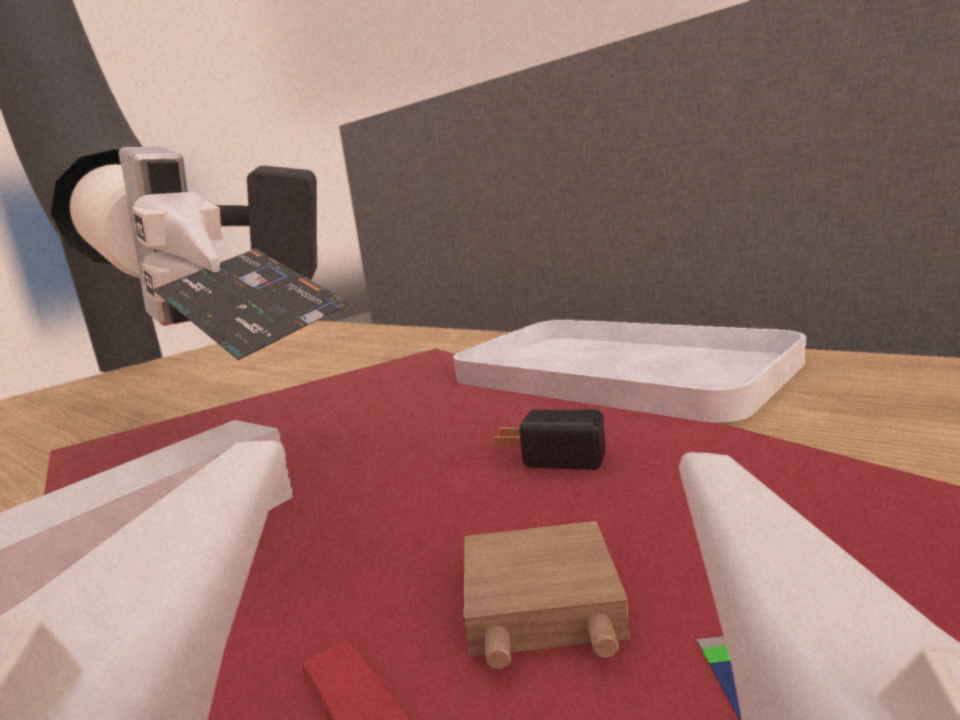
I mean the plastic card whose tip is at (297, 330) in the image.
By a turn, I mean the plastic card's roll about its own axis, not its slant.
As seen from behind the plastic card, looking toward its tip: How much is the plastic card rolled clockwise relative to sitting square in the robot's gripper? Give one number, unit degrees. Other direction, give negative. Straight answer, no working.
14
